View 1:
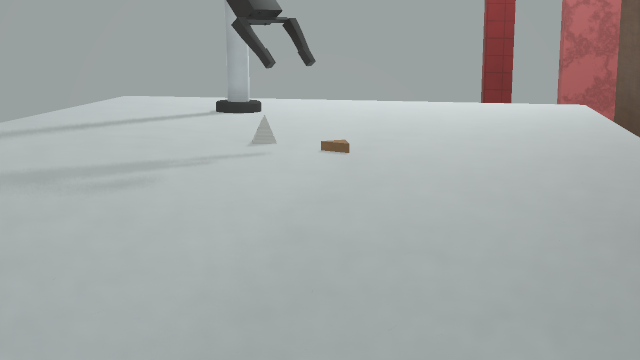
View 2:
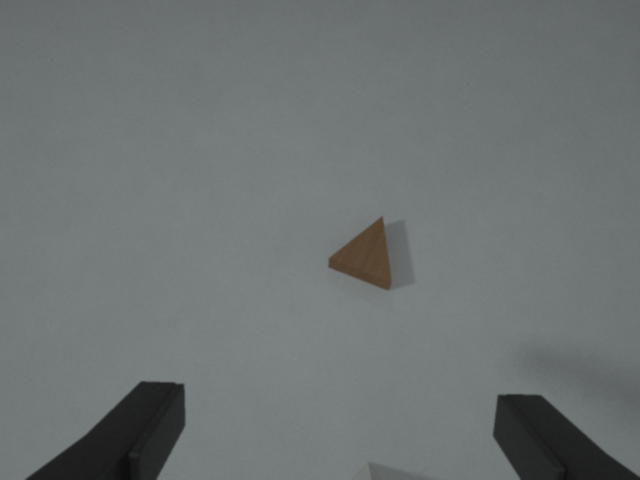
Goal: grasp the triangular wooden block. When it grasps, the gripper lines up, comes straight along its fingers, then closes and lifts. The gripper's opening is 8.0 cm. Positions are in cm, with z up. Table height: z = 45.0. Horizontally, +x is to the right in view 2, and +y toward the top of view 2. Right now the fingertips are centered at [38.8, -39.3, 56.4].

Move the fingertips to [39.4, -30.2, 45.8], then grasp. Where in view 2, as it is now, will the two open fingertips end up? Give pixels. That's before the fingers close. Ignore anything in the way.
[269, 267] and [402, 271]

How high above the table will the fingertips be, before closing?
0.8 cm

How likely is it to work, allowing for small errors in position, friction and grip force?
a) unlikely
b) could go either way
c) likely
b

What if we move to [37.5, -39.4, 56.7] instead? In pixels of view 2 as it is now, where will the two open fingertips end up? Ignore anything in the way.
[131, 408] and [450, 419]

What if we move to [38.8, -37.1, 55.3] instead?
[206, 332] and [465, 341]

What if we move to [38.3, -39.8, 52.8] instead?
[198, 438] and [440, 446]
